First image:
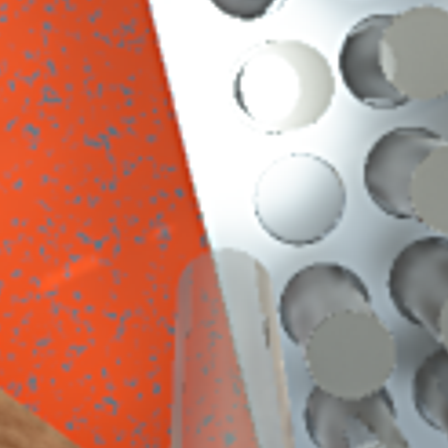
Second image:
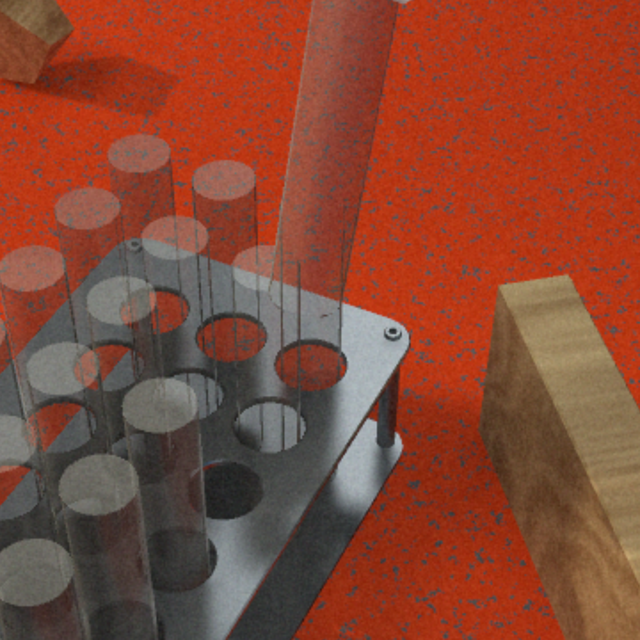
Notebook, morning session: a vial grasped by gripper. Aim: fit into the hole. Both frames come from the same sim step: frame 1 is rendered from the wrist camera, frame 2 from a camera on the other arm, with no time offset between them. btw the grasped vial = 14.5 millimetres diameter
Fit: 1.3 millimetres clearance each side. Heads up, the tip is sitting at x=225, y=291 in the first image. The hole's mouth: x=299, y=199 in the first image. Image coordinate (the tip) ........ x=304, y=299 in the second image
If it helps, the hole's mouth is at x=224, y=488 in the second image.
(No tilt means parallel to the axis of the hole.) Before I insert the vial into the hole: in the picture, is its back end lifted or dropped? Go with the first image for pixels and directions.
Dropped
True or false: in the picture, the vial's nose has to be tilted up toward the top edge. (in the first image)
False
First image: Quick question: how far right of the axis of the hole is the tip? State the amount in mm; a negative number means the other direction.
-15.3
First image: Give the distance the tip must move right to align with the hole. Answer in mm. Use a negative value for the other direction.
15.3
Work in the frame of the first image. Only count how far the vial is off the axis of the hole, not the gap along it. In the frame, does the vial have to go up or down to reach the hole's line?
It has to go up in the frame.
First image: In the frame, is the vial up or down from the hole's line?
It's down from the line in the frame.
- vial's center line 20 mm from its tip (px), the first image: x=227, y=343
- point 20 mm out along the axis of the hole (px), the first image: x=307, y=207
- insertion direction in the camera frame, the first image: [-0.04, -0.13, 0.99]
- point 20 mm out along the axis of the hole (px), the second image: x=221, y=429
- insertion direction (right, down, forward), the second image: [0.01, 0.68, 0.73]
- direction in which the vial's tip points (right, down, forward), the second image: [-0.14, 0.79, 0.60]
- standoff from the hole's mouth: 60.0 mm
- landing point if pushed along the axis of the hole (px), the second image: x=303, y=497
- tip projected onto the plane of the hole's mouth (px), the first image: x=220, y=247
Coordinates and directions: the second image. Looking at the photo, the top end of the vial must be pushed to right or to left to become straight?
left
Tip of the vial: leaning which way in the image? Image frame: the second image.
Left
